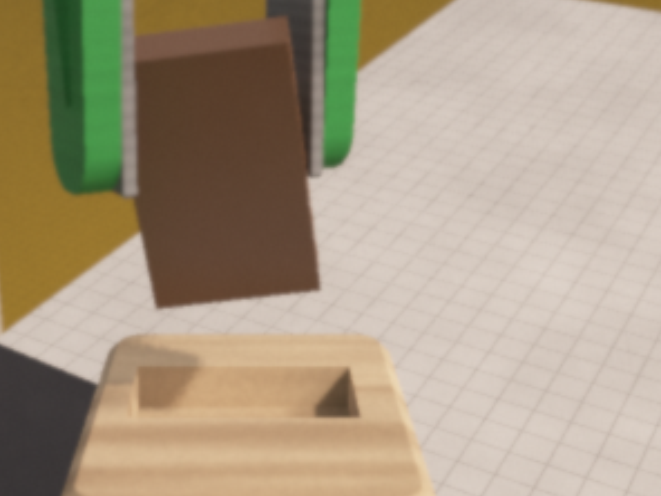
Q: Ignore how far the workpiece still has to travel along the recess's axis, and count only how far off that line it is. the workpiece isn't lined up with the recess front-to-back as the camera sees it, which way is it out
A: forward, toward the camera

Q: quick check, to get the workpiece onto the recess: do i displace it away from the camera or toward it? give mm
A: away from the camera, 5 mm

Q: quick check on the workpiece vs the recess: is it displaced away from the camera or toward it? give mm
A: toward the camera, 5 mm

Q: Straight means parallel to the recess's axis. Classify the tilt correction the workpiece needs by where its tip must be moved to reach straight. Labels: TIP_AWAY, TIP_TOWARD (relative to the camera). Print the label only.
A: TIP_TOWARD

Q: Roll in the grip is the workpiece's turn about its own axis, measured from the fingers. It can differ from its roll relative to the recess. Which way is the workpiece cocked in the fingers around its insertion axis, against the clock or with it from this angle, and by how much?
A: With the clock, 28°

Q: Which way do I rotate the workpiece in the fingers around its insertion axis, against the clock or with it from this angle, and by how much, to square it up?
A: Against the clock, 28°

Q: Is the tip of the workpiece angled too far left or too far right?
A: Too far right
